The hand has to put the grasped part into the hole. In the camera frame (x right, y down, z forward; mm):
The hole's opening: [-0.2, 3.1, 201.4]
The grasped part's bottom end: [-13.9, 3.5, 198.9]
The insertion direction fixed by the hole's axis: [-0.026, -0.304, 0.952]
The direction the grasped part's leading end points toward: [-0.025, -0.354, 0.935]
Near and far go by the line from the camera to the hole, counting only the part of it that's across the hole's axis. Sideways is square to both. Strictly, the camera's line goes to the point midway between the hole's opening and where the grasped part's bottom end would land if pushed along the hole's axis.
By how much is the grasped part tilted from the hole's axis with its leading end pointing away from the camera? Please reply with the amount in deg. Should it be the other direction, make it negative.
-3.0
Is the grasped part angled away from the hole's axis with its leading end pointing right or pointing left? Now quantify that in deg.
0.0°
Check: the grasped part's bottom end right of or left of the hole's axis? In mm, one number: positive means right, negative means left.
-13.8
